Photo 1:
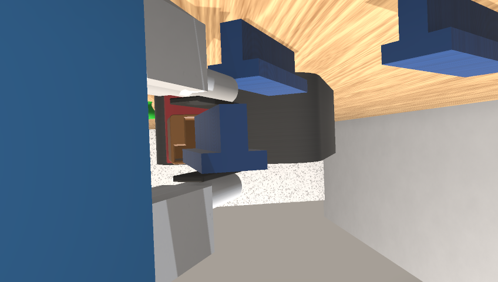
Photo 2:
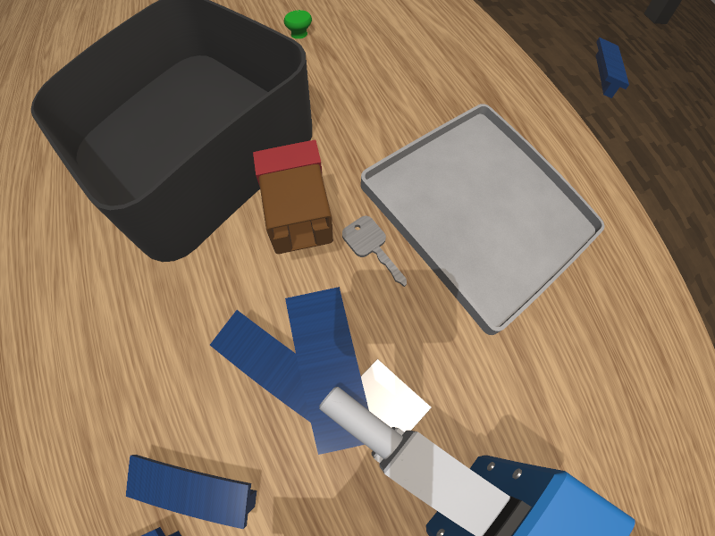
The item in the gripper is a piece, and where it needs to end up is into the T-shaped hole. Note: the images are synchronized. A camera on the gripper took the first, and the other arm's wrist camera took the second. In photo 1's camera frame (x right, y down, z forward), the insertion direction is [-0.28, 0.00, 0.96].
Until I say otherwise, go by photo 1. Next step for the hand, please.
It's lined up and straight, so slide it straight in.
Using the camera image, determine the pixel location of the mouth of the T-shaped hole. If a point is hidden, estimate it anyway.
(195, 138)
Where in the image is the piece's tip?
(204, 138)
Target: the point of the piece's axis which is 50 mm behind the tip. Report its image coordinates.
(222, 138)
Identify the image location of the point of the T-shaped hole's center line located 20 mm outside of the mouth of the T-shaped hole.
(200, 138)
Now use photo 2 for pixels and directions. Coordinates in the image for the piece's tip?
(314, 300)
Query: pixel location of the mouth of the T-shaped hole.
(301, 236)
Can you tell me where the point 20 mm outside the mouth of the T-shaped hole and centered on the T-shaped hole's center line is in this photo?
(308, 271)
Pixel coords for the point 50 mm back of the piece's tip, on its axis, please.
(336, 402)
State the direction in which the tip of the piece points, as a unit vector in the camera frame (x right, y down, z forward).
[-0.23, -0.91, 0.35]
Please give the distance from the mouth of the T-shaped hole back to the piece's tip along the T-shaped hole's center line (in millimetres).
35.2 mm
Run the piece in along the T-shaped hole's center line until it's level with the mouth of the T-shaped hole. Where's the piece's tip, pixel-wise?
(301, 236)
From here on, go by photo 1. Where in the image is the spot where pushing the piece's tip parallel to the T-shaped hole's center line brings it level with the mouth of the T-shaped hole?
(196, 139)
